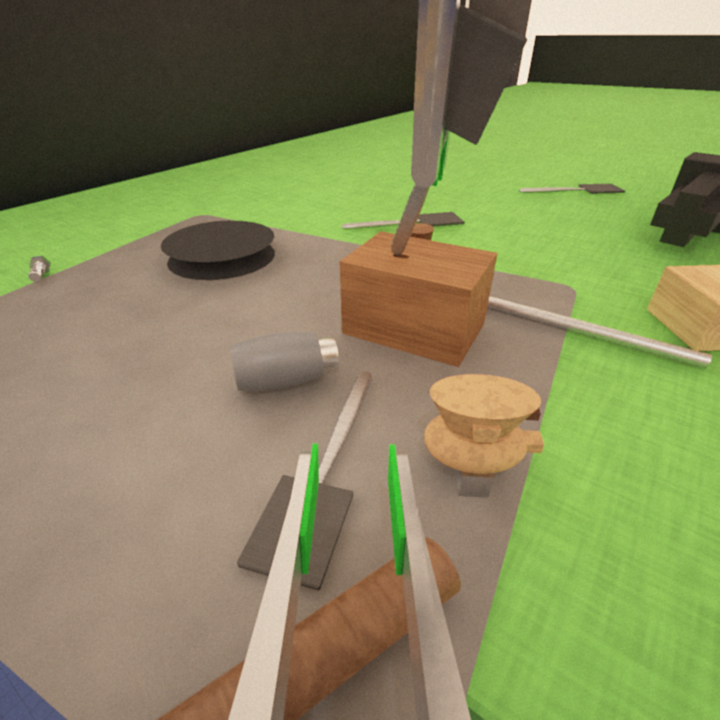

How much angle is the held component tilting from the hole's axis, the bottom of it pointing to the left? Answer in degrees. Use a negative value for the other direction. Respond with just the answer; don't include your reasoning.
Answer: 14
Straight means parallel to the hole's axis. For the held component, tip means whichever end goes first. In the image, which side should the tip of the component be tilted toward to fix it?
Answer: Right
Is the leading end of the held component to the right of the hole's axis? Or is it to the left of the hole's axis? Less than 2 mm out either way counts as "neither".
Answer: left
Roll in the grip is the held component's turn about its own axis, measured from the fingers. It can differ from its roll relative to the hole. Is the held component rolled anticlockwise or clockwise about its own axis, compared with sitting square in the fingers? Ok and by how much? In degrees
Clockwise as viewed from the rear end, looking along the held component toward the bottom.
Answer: Unclear from this view: probably between 16° clockwise and 16° anticlockwise. I'd look again from closer, or from another side.
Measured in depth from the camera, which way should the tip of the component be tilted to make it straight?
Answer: Toward the camera
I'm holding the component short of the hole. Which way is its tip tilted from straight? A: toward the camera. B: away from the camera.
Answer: B
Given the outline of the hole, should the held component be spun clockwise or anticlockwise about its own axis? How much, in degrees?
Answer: Can't tell exactly from this view: probably between 20° clockwise and 12° anticlockwise. I'd look again from closer, or from another side.
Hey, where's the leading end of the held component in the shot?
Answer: [395, 252]
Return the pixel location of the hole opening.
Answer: [401, 256]
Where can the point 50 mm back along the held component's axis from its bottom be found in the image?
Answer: [425, 178]
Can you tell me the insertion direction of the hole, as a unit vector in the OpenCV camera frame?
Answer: [0.01, 0.80, 0.60]
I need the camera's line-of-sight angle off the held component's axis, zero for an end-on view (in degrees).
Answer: 46°
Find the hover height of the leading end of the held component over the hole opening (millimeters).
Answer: 1.1 mm
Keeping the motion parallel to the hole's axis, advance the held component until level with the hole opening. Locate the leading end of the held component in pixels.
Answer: [395, 254]
